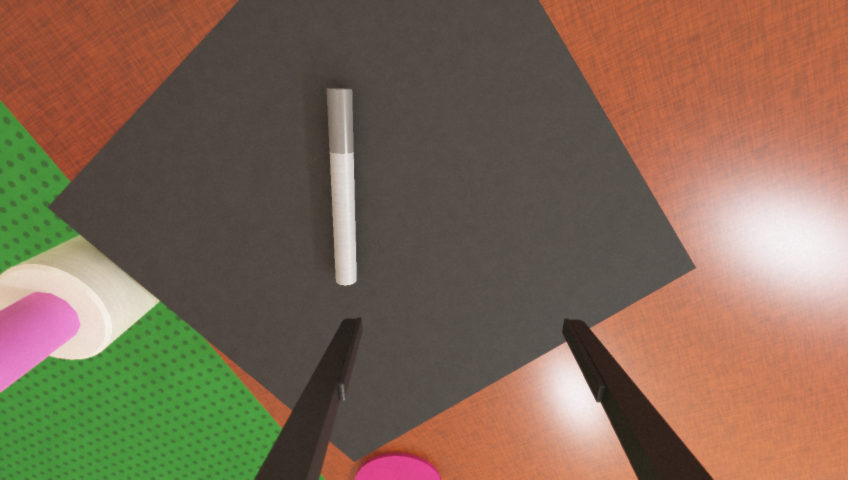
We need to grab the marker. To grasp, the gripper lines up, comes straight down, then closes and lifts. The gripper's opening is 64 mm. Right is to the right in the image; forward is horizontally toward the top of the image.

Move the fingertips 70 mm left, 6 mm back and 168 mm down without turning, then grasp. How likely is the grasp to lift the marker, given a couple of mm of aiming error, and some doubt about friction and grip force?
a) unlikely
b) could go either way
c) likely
c
